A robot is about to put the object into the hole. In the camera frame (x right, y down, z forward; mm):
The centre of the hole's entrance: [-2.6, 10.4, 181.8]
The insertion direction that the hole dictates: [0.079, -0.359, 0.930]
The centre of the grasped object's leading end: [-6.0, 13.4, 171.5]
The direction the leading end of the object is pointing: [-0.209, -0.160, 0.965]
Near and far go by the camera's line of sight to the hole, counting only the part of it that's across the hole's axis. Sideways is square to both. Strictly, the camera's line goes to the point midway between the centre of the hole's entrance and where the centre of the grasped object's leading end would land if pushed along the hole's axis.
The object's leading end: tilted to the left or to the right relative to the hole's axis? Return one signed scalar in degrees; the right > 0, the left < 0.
-13.5

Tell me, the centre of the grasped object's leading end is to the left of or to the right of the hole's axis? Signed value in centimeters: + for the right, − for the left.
-0.27

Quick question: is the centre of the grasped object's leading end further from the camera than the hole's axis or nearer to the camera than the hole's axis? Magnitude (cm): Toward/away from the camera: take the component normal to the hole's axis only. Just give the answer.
0.03 cm nearer

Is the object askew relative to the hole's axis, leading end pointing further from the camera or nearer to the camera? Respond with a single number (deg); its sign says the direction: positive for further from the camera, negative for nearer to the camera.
15.2
